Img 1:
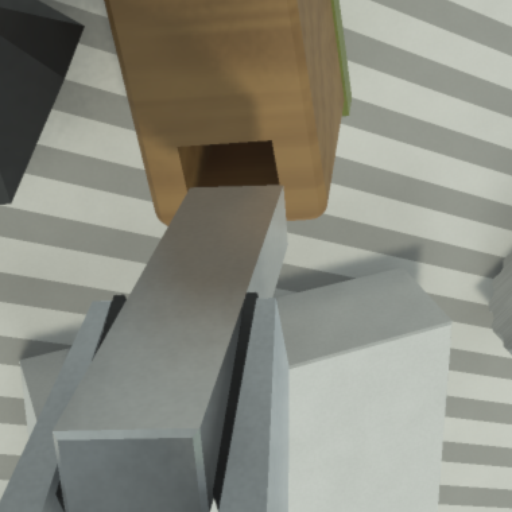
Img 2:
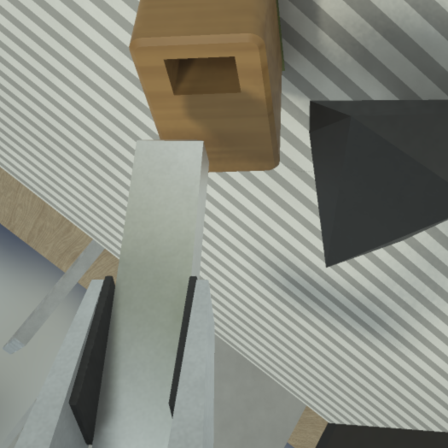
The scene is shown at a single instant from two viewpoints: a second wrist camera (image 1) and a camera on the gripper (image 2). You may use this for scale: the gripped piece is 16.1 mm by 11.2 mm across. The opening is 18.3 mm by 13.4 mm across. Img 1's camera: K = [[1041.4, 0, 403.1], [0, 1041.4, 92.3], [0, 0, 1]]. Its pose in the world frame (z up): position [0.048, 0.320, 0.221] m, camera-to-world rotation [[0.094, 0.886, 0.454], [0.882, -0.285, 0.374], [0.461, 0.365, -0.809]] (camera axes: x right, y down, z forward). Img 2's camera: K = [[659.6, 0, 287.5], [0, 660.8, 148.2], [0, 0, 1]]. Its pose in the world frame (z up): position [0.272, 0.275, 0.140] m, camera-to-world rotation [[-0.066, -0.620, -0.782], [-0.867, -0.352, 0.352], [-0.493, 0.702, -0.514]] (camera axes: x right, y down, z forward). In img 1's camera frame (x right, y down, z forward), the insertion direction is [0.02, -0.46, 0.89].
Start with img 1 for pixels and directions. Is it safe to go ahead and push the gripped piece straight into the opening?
No. Swing the gripped piece's rear end 3.0° right and 9.5° to the far side, pivoting on its tip. Roll it 2.9° counterclockwise, as seen from its rear end. Shift the gripped piece 4 mm left and 6 mm to the far side. Then push it straight in.
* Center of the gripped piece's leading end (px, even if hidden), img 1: [240, 214]
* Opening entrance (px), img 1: [230, 173]
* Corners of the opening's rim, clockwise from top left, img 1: [177, 146], [271, 140], [282, 199], [190, 205]
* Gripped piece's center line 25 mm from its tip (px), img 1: [211, 282]
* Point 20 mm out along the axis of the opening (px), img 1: [210, 233]
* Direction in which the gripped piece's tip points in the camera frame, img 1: [0.02, -0.30, 0.95]
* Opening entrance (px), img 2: [203, 76]
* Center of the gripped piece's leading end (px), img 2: [174, 149]
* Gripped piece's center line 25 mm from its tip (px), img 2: [163, 245]
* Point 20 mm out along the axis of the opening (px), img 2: [195, 135]
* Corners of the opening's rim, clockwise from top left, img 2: [163, 59], [234, 56], [241, 92], [173, 95]
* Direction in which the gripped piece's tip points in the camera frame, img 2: [0.02, -0.88, 0.48]
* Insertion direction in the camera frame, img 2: [0.01, -0.78, 0.62]
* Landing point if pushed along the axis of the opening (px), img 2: [183, 88]
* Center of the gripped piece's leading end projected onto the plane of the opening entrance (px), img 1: [258, 153]
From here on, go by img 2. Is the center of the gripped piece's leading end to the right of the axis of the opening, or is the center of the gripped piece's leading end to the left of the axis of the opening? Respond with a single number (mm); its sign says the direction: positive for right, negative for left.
-5
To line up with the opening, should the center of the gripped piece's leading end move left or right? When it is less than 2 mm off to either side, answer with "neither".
Right
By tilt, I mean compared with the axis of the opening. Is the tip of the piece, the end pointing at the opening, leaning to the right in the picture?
No
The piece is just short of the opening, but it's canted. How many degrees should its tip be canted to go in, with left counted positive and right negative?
-1.6°
